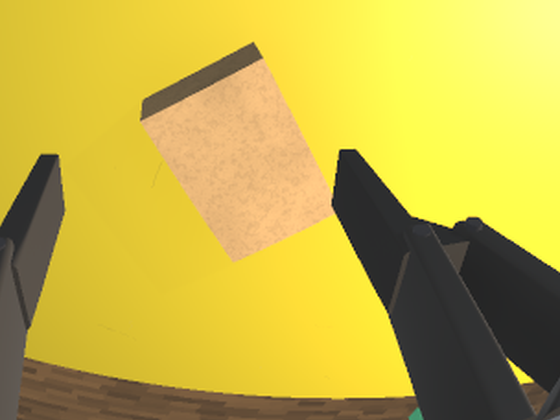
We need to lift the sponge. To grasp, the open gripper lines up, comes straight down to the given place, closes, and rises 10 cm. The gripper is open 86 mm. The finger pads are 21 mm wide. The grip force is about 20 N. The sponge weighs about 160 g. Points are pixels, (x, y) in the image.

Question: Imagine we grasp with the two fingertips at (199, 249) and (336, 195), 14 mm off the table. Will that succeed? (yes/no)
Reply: yes
